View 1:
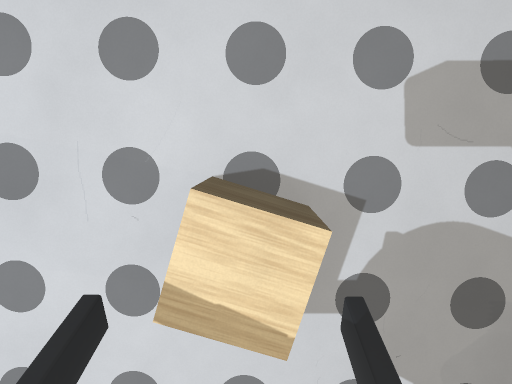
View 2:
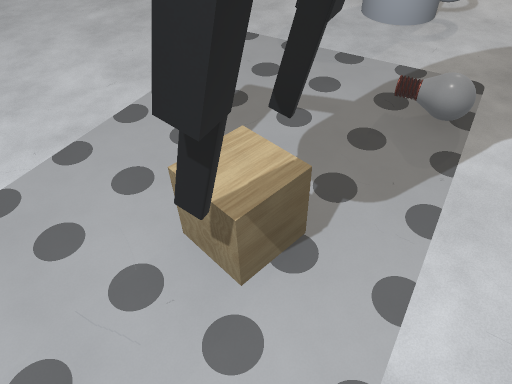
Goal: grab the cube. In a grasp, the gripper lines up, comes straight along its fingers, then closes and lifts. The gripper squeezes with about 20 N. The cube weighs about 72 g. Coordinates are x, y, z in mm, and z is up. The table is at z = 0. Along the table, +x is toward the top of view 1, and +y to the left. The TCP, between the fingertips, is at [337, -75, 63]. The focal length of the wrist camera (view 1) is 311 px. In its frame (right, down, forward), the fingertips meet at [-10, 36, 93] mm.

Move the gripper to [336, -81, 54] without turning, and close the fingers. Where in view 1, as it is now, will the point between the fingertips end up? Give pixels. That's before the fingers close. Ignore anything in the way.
[244, 302]

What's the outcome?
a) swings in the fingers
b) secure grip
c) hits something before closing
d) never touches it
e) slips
d

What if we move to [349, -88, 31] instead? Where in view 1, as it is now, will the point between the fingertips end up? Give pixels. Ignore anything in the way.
[265, 242]

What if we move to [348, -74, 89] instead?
[205, 328]

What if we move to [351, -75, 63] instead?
[222, 269]
